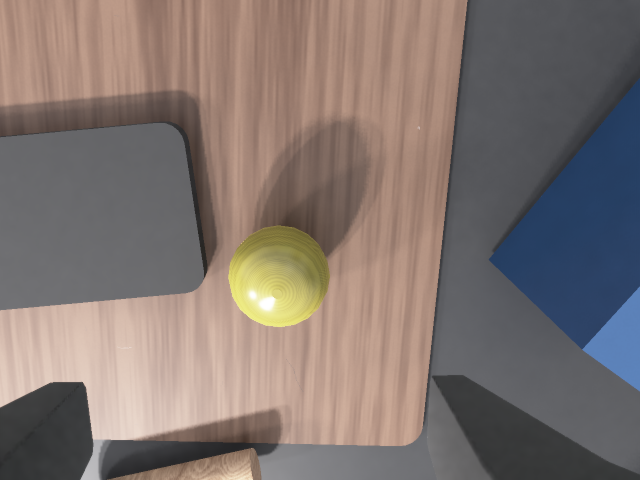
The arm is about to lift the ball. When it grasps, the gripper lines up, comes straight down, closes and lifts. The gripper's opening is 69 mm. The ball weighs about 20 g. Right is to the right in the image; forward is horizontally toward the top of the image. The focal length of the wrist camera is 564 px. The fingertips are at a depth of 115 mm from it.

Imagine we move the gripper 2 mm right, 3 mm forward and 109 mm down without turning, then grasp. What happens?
It's held firmly, and lifts cleanly.
